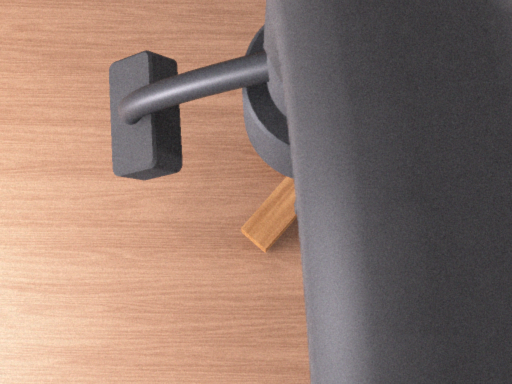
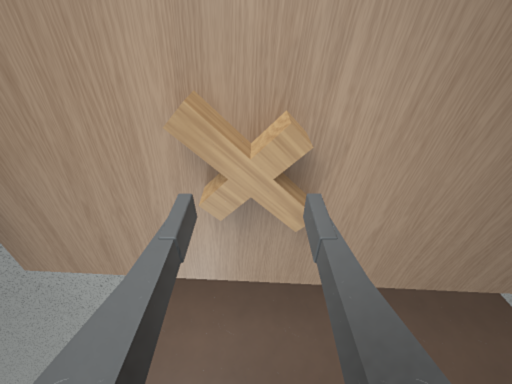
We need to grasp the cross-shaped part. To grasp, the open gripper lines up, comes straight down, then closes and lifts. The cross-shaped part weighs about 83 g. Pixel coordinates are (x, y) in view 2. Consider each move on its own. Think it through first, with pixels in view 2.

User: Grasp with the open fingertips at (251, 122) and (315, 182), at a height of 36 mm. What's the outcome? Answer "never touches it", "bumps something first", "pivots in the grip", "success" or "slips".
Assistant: Way in: clear.
Between the pads: nothing. They close 8 mm short of it.
Answer: never touches it

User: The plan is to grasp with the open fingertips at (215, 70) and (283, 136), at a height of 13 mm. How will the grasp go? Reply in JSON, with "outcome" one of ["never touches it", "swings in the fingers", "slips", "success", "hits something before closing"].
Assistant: Way in: a finger hits the cross-shaped part at (277, 154).
Answer: {"outcome": "hits something before closing"}
